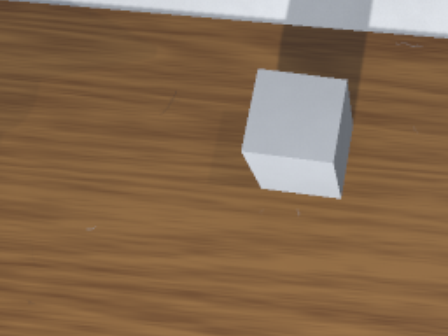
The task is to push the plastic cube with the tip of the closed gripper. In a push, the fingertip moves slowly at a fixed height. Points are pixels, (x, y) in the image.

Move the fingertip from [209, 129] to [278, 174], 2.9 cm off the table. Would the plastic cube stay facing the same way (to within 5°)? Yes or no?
No
